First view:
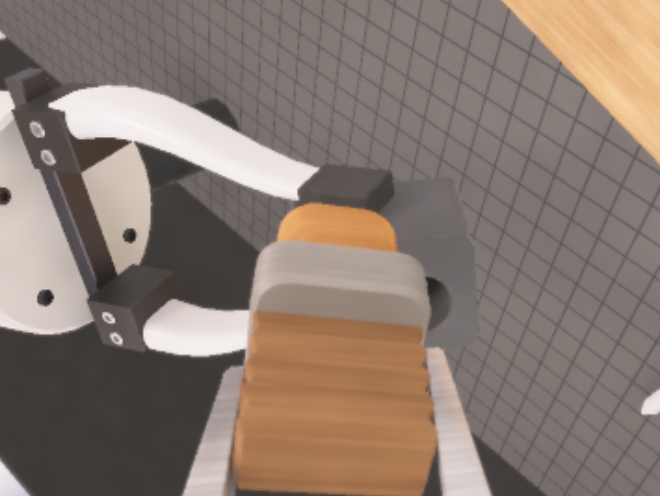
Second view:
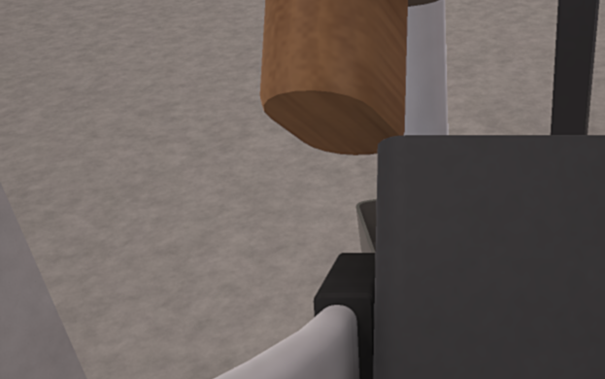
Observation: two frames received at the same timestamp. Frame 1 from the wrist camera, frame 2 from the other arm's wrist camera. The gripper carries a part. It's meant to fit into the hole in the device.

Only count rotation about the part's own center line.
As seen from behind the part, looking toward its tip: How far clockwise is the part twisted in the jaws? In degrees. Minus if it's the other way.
13
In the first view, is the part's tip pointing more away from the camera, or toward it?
away
